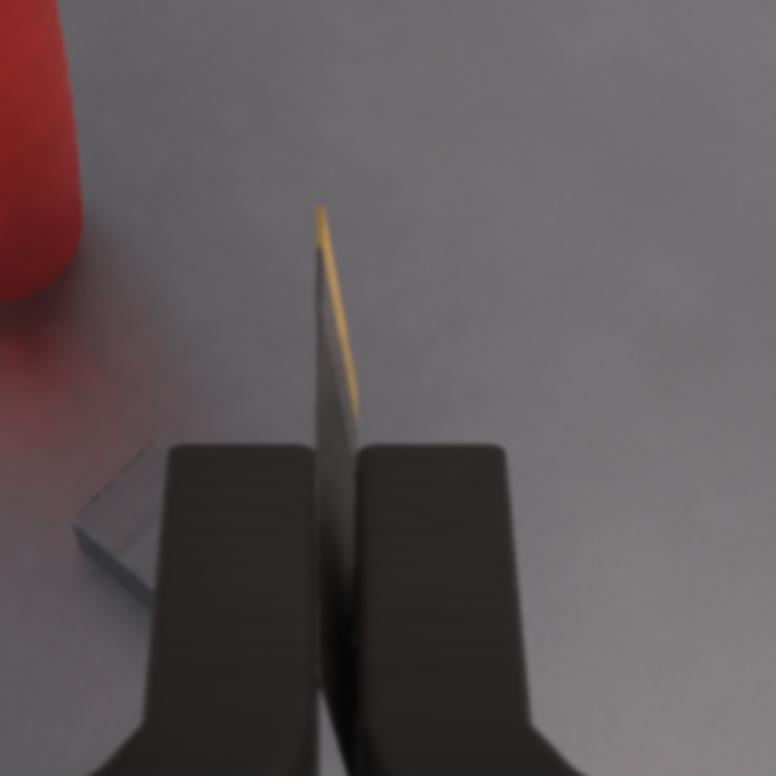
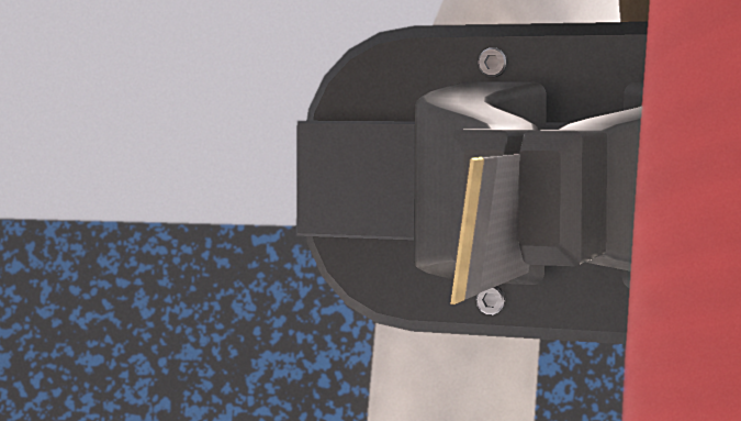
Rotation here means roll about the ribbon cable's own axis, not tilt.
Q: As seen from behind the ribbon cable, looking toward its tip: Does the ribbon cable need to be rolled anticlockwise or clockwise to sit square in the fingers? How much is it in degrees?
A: clockwise, 8°
